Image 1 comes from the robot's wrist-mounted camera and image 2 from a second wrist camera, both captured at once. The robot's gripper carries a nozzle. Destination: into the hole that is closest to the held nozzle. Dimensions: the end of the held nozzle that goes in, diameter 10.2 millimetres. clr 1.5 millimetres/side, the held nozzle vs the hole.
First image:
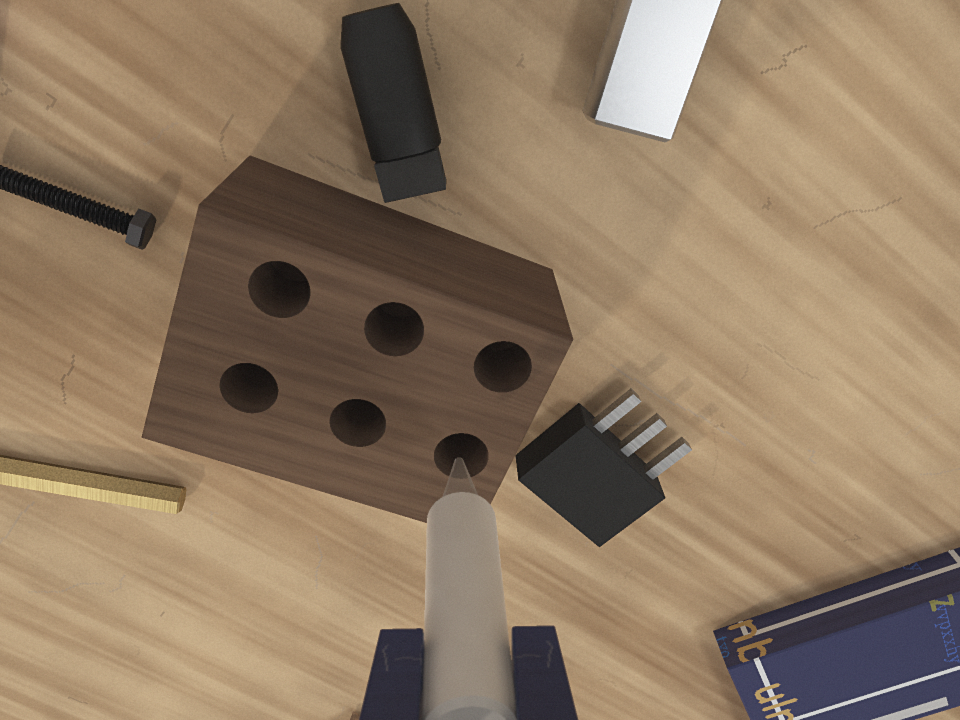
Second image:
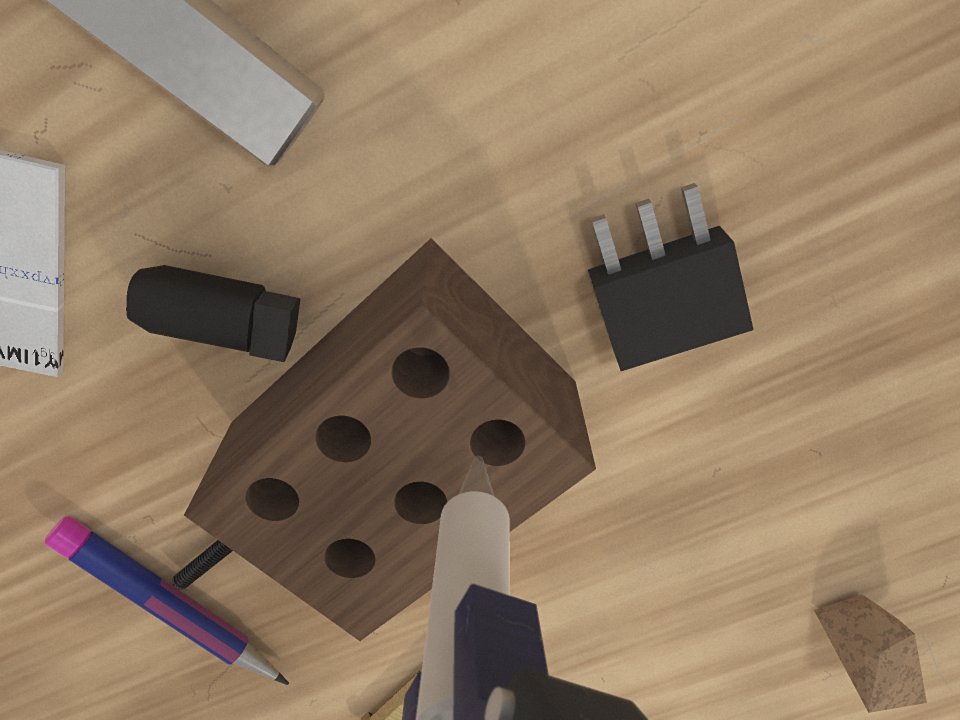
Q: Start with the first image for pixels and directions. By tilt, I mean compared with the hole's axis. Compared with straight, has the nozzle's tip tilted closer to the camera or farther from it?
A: Farther from the camera.

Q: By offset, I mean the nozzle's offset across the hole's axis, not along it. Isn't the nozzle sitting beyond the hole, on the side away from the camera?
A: No

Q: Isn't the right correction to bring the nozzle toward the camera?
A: No

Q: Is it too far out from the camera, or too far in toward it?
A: Too far in toward the camera, 4.9 mm.
